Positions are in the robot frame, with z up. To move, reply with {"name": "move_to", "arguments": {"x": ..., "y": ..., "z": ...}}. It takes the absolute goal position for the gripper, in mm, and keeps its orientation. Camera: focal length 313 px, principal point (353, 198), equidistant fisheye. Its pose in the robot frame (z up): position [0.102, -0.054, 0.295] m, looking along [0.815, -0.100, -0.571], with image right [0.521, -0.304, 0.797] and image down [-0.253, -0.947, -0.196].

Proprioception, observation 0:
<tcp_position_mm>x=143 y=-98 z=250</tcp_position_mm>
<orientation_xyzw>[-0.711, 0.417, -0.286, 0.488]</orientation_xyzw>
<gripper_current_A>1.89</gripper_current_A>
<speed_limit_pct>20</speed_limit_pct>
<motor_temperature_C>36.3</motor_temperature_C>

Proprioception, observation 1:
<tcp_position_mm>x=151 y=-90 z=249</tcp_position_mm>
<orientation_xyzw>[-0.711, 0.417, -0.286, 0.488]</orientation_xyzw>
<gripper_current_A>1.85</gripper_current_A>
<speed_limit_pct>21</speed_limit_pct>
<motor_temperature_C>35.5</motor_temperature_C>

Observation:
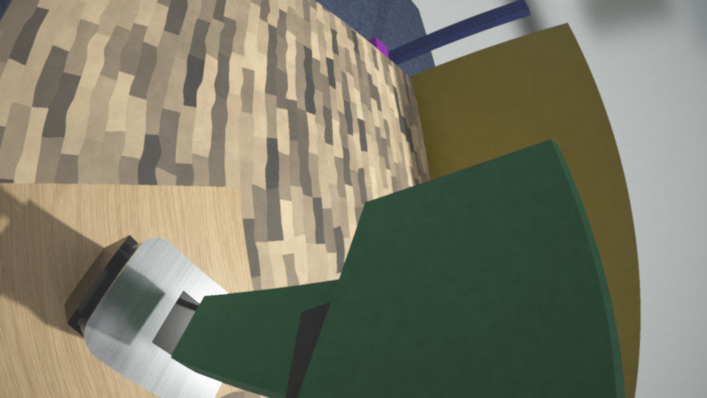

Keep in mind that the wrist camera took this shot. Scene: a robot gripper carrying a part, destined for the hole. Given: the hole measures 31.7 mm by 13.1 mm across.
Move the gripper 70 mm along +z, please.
{"name": "move_to", "arguments": {"x": 151, "y": -90, "z": 319}}

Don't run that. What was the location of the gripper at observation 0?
x=143 y=-98 z=250

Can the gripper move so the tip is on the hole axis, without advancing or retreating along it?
{"name": "move_to", "arguments": {"x": 152, "y": -89, "z": 249}}
